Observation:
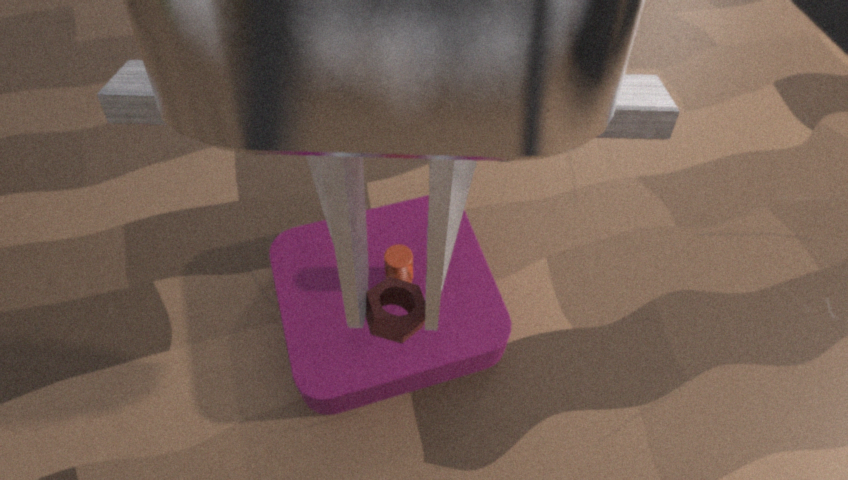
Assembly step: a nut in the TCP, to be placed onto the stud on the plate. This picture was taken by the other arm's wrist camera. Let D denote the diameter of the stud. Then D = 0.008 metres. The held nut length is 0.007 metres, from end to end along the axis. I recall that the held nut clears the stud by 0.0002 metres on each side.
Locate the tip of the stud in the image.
(398, 255)
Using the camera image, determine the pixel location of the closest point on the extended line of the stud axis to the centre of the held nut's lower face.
(397, 238)
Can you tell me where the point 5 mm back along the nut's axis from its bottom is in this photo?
(396, 305)
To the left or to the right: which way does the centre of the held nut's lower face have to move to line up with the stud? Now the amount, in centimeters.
0.23 cm right
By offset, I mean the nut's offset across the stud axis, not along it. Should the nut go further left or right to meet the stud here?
right
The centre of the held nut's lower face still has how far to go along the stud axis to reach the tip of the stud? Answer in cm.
0.85 cm
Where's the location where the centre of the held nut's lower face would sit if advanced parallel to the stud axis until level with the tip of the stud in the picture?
(394, 333)
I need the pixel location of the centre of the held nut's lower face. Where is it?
(392, 318)
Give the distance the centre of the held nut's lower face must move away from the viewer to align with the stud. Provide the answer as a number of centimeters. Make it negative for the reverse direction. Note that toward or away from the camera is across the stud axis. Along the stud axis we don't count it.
2.24
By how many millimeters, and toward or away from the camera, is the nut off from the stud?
22.4 mm toward the camera.
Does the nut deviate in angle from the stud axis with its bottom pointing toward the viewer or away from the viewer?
toward
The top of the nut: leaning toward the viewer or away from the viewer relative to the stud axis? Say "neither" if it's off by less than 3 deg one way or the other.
away
